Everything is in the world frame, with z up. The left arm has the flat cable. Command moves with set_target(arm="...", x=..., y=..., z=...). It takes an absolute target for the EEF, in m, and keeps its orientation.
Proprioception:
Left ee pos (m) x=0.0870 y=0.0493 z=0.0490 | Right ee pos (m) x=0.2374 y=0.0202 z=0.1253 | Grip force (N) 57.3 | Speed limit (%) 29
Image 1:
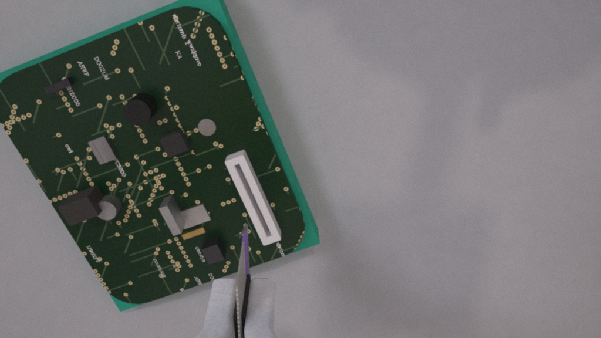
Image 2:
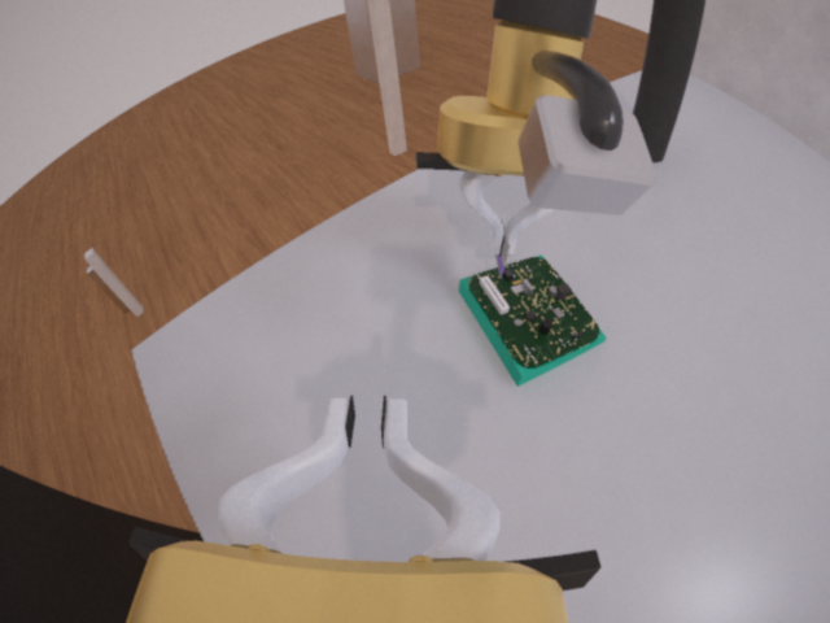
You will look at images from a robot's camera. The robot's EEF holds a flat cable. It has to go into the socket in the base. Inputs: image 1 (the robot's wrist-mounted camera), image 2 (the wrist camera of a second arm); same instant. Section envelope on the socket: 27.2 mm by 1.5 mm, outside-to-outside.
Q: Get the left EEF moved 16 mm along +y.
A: set_target(arm="left", x=0.0870, y=0.0653, z=0.0490)

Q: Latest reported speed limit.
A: 29%
